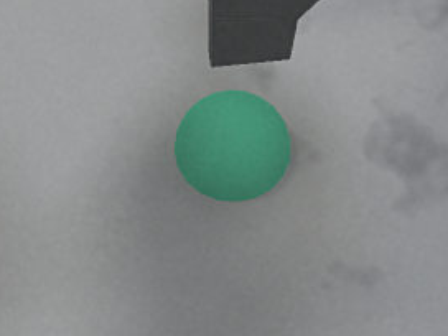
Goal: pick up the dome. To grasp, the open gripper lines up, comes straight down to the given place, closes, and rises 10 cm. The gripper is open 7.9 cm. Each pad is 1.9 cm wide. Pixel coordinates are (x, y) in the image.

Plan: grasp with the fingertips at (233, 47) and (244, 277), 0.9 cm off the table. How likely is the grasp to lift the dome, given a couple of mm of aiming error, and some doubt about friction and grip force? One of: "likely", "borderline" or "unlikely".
borderline
